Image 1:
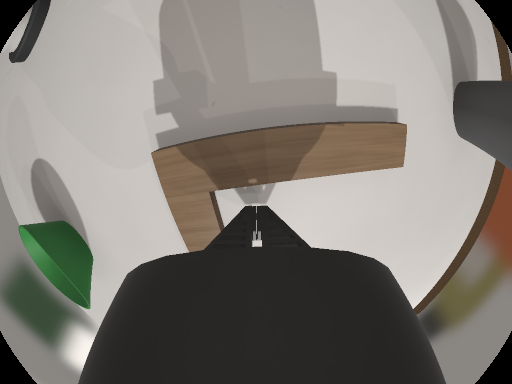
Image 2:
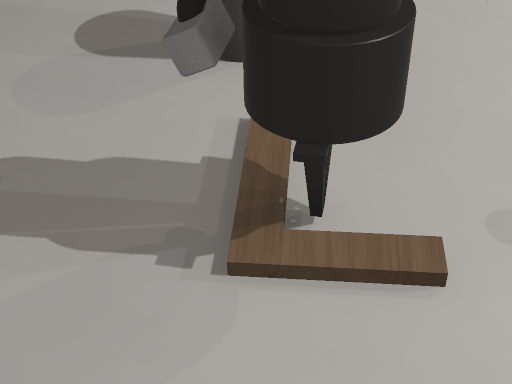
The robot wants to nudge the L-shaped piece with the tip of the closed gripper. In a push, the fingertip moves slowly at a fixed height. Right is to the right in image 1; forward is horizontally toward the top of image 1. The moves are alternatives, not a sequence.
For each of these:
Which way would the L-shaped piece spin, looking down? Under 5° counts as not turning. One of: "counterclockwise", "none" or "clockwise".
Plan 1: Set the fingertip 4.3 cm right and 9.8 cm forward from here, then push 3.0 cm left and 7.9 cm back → clockwise
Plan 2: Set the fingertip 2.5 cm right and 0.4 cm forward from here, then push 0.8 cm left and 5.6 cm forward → counterclockwise
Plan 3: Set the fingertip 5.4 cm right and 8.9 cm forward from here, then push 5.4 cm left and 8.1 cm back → clockwise
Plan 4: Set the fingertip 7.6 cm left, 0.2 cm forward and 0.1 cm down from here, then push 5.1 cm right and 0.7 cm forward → none
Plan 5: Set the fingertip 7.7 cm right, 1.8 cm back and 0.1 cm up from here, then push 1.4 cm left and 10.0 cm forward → counterclockwise
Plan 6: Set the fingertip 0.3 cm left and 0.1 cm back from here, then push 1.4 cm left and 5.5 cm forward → clockwise
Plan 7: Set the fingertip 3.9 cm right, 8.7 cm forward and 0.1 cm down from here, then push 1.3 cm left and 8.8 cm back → clockwise
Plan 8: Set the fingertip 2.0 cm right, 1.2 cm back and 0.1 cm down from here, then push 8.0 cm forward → counterclockwise
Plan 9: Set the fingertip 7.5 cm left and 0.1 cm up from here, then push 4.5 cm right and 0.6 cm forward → none
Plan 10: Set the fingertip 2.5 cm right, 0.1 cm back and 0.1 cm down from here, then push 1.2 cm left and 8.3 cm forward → counterclockwise
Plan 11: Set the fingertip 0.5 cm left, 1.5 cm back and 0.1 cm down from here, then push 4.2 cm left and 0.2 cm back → clockwise
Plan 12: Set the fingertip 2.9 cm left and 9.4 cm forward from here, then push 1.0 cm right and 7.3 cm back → counterclockwise
